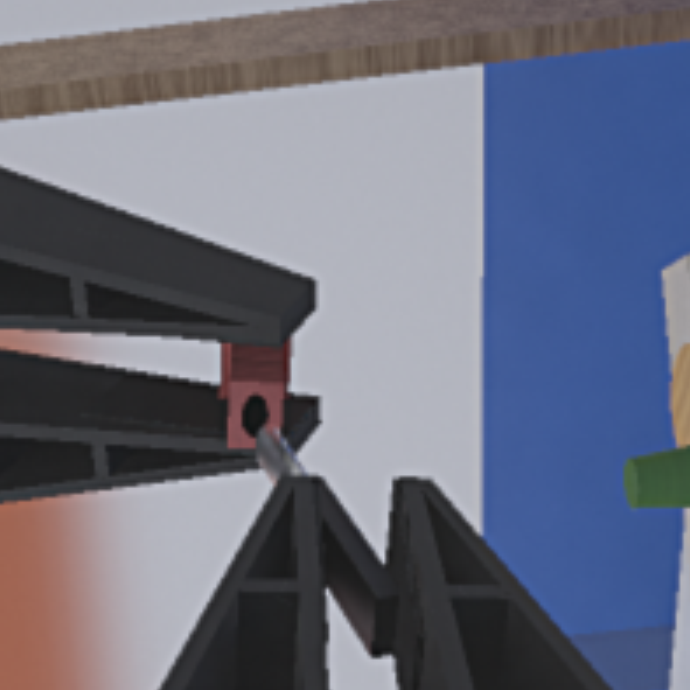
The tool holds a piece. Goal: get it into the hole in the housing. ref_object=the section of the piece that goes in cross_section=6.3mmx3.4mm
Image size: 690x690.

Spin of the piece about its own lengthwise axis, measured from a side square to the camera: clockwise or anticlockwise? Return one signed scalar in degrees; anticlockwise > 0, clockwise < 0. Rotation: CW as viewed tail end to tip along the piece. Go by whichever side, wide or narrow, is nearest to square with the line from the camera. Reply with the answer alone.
-30
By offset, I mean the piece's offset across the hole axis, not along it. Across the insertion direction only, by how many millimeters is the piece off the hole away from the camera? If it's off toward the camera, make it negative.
+0.9 mm
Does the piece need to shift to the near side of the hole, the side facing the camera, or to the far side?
near
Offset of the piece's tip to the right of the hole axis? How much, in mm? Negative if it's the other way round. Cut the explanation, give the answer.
1.6
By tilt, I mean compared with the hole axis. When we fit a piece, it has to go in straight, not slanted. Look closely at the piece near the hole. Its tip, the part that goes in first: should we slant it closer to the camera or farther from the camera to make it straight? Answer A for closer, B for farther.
B
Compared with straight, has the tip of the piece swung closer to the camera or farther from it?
closer
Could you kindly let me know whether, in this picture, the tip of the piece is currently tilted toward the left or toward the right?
The tip is tilted toward the left.
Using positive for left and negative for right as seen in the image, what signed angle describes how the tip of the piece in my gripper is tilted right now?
19°
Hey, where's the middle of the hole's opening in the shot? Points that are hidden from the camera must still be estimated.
[255, 416]
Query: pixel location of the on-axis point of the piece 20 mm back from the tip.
[322, 527]
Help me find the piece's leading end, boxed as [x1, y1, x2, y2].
[254, 423, 279, 465]
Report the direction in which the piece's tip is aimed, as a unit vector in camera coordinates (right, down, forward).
[-0.28, -0.58, 0.76]
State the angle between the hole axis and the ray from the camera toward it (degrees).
28
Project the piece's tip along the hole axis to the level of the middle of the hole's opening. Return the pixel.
[267, 422]
